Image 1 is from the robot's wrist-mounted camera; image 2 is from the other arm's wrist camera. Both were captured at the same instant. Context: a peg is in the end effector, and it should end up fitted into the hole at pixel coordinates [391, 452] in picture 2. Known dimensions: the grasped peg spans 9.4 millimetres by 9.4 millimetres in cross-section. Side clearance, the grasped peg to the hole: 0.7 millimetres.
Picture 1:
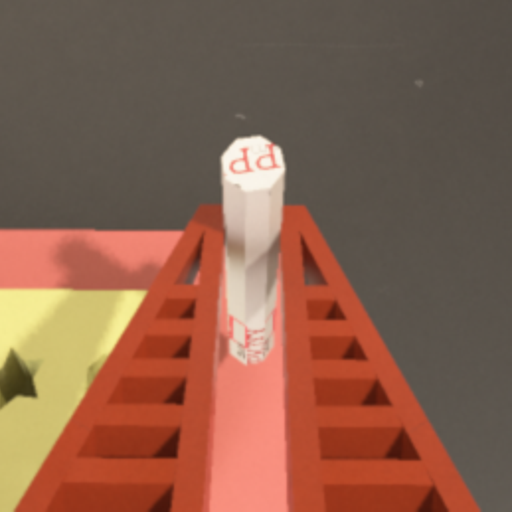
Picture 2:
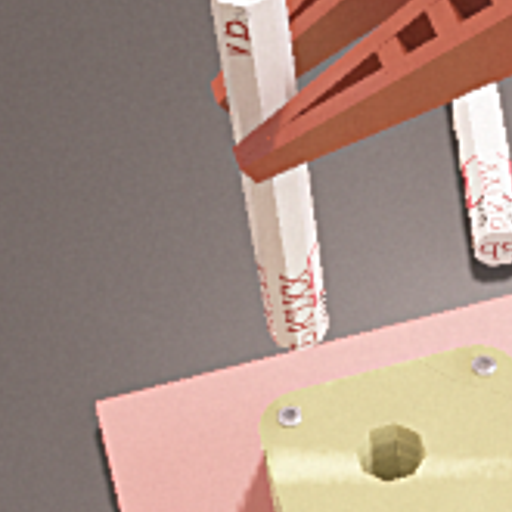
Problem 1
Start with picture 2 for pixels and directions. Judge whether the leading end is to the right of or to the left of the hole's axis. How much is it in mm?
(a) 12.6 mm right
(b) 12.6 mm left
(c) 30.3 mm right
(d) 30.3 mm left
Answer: b
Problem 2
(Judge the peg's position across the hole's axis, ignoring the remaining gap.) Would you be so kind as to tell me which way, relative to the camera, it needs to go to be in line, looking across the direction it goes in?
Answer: Toward the camera
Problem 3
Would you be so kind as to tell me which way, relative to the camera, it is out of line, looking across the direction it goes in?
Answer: Away from the camera
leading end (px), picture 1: [250, 341]
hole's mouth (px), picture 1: [112, 378]
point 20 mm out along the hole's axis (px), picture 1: [100, 343]
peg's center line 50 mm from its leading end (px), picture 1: [252, 233]
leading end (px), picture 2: [298, 327]
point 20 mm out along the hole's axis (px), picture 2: [383, 375]
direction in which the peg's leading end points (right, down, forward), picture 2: [0.05, 0.59, 0.80]
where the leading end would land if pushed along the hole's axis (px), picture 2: [298, 330]
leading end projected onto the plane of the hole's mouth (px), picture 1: [250, 342]
